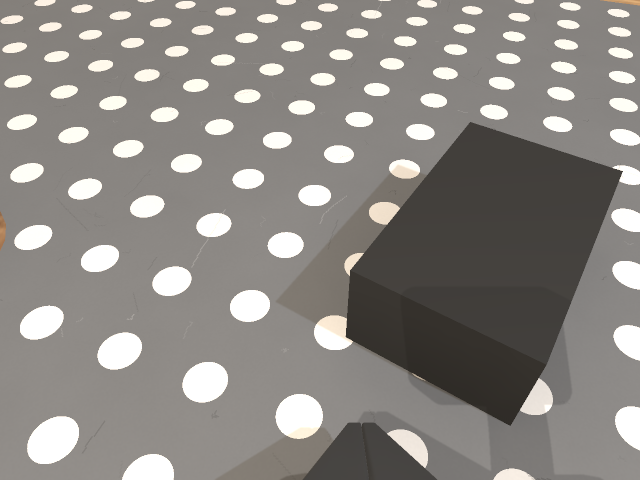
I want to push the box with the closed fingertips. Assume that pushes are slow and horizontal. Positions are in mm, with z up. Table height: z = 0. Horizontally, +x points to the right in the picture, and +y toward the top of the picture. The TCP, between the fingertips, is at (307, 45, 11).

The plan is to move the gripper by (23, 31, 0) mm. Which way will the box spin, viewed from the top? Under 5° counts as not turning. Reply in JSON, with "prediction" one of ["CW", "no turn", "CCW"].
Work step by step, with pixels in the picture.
The push goes from (360, 447) to (435, 337).
In the picture, it goes mostly up.
The center of mass is at (487, 252). Projected to the push's height, it's at (484, 262).
The push's line passes through the center of mass.
Pushing up, through the center of mass, slides it with almost no turn.
Answer: {"prediction": "no turn"}
